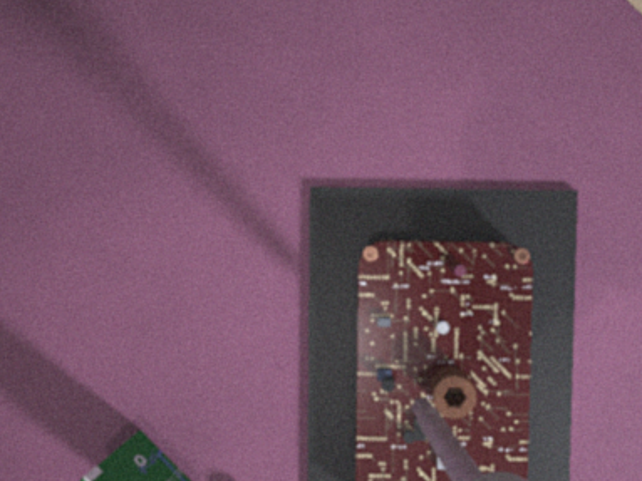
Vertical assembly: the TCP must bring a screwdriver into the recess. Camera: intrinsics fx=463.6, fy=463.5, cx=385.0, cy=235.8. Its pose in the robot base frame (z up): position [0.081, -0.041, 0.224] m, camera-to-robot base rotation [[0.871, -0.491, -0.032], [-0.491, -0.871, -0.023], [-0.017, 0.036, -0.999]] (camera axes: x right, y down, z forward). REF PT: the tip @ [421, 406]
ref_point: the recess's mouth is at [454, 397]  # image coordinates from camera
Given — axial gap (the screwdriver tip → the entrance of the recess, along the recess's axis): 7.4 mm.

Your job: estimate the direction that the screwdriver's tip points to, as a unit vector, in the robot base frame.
[-0.17, 0.10, -0.98]
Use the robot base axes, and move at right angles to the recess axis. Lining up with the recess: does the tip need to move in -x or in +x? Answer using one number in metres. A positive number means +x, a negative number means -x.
0.0132
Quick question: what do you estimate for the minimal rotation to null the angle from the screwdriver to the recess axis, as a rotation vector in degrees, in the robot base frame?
[-6, -10, 0]
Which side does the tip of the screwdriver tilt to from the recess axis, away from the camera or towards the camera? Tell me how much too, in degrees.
3° towards
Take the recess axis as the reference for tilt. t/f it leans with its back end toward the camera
false
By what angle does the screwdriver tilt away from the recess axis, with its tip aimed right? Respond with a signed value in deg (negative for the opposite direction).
-11
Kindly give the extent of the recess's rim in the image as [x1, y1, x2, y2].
[443, 387, 465, 407]
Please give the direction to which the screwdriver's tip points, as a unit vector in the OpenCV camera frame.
[-0.18, -0.04, 0.98]
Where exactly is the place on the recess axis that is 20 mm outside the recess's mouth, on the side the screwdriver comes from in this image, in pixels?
[461, 417]
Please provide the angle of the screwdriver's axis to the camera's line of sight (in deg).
27
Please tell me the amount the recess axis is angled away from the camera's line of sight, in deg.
22
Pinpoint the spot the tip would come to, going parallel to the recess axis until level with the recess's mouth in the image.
[420, 399]
